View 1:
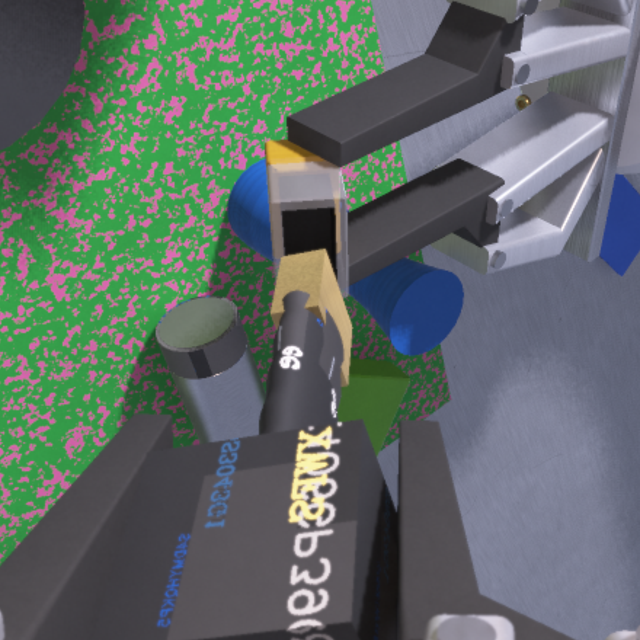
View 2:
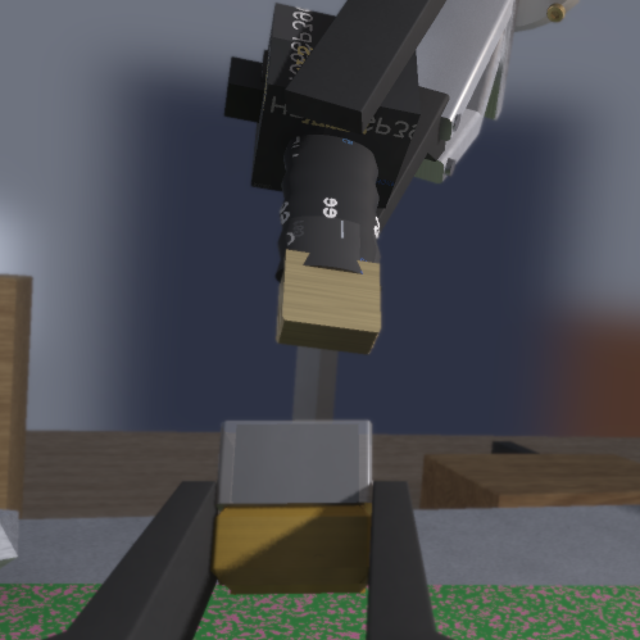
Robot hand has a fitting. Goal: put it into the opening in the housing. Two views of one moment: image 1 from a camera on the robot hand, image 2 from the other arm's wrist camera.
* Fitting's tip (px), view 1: (318, 290)
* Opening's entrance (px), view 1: (310, 252)
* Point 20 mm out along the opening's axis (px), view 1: (319, 322)
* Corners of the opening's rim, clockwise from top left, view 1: (281, 210), (335, 207), (337, 290), (287, 294)
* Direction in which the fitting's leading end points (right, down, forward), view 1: [0.02, -0.60, 0.80]
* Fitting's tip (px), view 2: (327, 338)
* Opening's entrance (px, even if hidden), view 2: (300, 433)
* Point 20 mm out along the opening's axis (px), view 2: (303, 321)
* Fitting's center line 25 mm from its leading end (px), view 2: (330, 227)
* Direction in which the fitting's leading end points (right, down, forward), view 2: [0.03, 0.83, -0.55]
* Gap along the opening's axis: 16.8 mm
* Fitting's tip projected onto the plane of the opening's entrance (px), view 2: (326, 433)
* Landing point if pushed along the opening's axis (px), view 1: (310, 233)
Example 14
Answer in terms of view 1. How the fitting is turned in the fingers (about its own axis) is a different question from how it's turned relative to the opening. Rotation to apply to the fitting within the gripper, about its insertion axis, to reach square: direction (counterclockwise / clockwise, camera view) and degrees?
clockwise, 14°
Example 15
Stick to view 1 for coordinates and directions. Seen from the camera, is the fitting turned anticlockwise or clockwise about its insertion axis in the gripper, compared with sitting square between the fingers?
Anticlockwise
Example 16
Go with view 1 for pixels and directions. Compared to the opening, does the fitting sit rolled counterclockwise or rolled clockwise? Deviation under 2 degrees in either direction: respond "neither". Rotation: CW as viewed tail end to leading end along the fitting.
Counterclockwise
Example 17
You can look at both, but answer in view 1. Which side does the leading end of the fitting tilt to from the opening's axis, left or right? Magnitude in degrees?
Right, 9 degrees
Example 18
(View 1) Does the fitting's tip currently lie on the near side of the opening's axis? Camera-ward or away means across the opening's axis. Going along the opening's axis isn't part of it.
Yes
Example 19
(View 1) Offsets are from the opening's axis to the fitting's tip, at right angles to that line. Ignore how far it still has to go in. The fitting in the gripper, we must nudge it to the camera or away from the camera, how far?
Away from the camera, 4.1 mm.
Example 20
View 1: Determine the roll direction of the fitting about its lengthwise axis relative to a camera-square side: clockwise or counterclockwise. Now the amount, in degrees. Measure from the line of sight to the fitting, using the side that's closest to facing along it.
Counterclockwise, 22 degrees
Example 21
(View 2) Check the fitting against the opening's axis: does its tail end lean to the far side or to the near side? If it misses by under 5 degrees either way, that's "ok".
Far side
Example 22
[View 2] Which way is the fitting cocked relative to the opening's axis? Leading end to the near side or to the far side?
Near side
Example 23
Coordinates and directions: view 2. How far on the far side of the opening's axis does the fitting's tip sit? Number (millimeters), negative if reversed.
-0.4
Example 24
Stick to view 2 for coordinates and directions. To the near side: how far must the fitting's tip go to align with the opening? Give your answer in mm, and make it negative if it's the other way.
-0.4
